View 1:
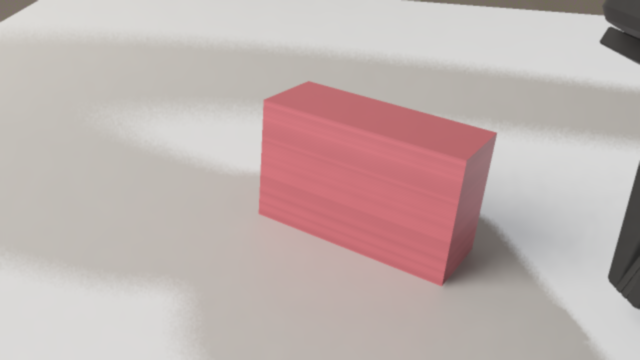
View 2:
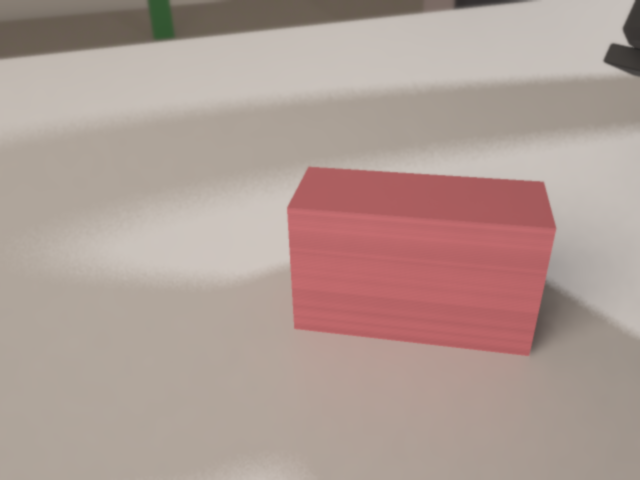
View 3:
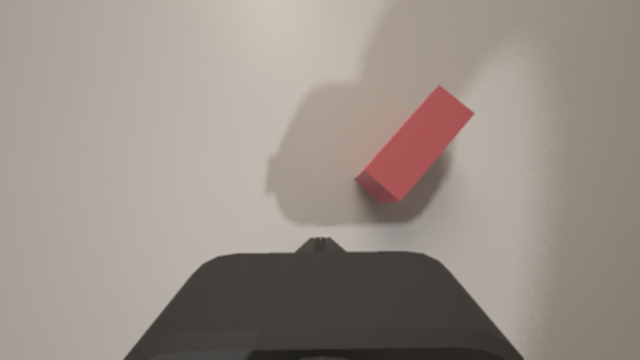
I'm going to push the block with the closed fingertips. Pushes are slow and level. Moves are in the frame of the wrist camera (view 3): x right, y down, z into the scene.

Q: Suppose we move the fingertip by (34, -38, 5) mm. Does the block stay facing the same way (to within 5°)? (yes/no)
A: yes
